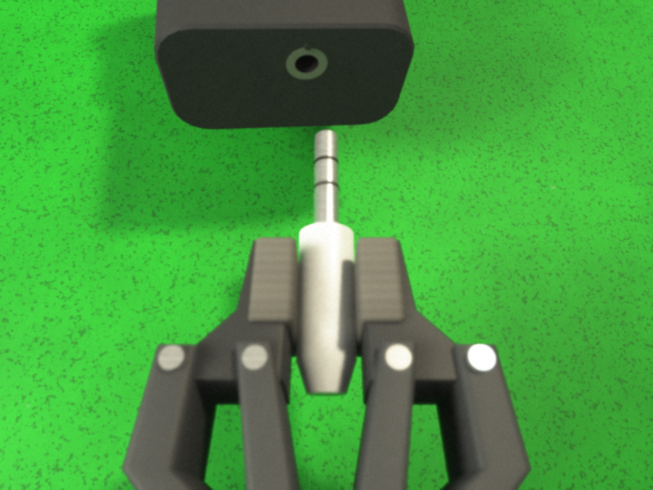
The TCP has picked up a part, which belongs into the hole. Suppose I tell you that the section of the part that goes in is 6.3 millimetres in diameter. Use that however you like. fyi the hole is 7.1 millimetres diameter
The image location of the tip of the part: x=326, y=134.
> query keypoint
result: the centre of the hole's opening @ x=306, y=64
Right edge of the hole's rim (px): x=318, y=62
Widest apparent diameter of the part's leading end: 16 px
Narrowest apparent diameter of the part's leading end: 10 px
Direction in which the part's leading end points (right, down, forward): [0.00, -0.91, 0.40]
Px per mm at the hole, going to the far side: 2.6
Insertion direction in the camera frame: [-0.11, -0.91, 0.39]
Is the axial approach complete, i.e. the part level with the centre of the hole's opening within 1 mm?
No
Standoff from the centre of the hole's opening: 25.2 mm
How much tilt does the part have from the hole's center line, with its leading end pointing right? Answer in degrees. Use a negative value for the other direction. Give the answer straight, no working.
6
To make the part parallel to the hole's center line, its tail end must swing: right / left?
Right
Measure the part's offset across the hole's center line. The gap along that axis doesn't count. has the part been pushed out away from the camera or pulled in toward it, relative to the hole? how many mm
pushed out away from the camera, 0.7 mm
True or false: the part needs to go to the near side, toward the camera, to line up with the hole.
True
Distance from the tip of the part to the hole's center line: 3.2 mm
